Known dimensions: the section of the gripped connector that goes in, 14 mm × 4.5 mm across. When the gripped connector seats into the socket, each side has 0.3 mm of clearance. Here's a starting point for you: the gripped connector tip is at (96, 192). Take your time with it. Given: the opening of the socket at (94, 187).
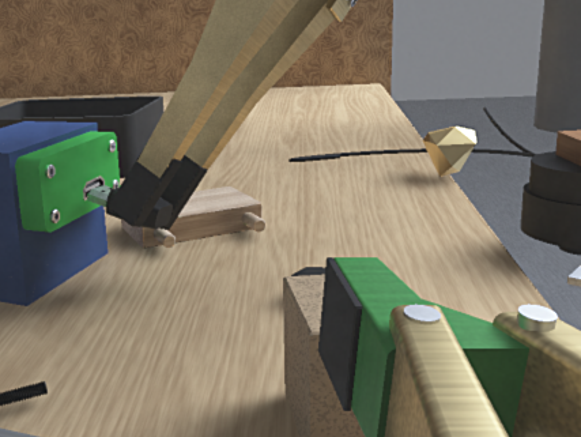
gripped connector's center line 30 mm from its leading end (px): (162, 216)
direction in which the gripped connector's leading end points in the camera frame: [-0.86, -0.31, 0.39]
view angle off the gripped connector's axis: 63°
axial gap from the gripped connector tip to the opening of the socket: 4.7 mm
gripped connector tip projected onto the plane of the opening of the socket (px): (86, 191)
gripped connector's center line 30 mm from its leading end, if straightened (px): (164, 197)
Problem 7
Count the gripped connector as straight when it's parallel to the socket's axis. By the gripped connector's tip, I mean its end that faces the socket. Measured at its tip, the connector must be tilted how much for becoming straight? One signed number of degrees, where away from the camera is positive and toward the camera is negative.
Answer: +4°
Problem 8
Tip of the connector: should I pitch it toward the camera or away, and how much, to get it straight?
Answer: Away, 4°
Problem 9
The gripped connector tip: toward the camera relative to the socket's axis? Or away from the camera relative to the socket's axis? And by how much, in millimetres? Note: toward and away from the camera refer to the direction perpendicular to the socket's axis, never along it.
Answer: toward, 5.2 mm
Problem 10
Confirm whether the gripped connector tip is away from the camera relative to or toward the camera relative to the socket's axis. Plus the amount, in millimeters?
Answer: toward, 5.2 mm
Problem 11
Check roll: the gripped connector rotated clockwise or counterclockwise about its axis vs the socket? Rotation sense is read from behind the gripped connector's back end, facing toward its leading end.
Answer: clockwise
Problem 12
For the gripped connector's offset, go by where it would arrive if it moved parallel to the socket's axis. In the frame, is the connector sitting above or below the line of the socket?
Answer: Below
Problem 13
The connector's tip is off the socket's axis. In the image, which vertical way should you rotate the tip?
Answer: Down
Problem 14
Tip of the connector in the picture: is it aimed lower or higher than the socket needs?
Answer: higher
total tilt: 15°
